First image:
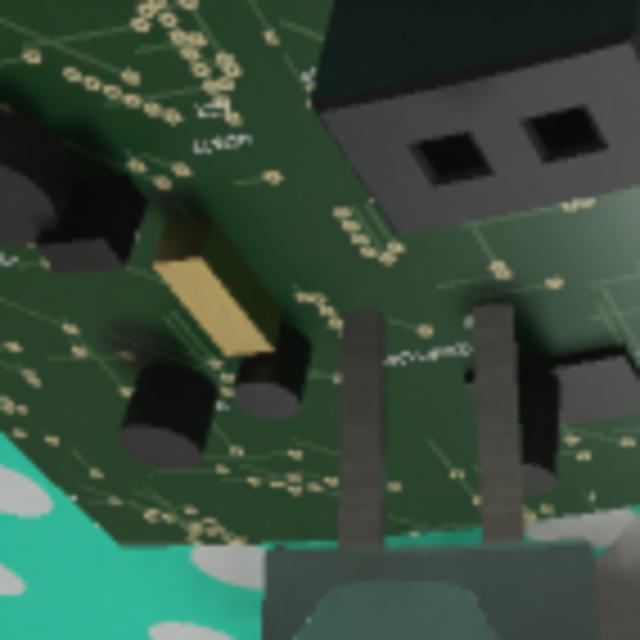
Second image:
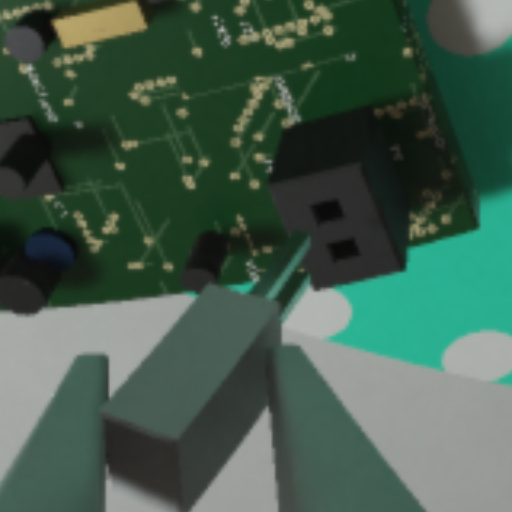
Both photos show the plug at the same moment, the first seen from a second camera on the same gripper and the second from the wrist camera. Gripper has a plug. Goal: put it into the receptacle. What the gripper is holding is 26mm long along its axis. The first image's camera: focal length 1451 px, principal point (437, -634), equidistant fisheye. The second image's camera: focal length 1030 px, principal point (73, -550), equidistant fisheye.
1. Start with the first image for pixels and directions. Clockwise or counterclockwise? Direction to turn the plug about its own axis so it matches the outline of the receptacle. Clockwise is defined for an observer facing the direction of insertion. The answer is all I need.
Counterclockwise
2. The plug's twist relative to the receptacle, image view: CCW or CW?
CW
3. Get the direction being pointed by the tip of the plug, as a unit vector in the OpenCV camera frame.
[-0.02, -0.53, 0.85]
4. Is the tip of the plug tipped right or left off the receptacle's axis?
Left
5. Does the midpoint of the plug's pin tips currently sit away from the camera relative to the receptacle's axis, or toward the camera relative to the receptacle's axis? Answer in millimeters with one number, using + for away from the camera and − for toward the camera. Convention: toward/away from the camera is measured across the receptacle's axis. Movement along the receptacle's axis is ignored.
3
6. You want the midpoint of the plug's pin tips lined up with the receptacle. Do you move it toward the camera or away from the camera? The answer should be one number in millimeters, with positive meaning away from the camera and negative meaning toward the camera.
-3
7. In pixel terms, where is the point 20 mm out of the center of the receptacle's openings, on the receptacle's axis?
(467, 558)
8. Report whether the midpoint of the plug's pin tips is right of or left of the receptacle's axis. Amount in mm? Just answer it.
Left, 2 mm
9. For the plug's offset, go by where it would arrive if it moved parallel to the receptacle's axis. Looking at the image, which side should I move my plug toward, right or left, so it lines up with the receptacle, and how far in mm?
Right, 2 mm
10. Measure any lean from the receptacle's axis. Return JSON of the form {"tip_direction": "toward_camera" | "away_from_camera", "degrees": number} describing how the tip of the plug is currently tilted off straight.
{"tip_direction": "toward_camera", "degrees": 16}
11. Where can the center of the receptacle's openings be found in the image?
(507, 147)
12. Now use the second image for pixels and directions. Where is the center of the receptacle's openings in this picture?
(337, 232)
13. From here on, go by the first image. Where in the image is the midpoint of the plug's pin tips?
(428, 314)
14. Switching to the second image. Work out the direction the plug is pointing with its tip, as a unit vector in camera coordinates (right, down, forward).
[0.56, -0.03, 0.82]
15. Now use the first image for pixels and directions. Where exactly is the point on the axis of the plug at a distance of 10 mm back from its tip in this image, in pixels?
(433, 549)
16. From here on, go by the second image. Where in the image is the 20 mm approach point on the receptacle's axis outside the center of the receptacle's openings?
(308, 372)
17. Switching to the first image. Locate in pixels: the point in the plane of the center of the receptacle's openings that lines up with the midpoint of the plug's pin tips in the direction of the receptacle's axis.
(446, 181)
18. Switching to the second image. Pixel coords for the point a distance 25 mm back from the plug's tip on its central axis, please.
(150, 457)
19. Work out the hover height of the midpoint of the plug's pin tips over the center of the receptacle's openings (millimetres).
7 mm
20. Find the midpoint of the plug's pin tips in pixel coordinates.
(302, 257)
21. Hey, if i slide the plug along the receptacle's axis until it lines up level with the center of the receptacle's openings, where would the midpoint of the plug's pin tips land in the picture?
(313, 210)
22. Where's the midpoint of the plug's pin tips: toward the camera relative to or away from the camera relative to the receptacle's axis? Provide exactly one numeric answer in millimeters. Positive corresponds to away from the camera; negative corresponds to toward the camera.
-2
